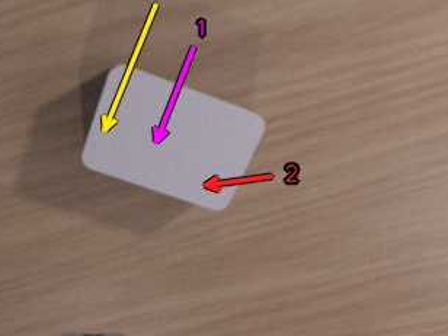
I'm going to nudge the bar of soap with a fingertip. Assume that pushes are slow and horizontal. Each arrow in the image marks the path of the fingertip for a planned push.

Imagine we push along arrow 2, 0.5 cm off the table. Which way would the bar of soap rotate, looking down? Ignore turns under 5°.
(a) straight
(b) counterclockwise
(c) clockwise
c
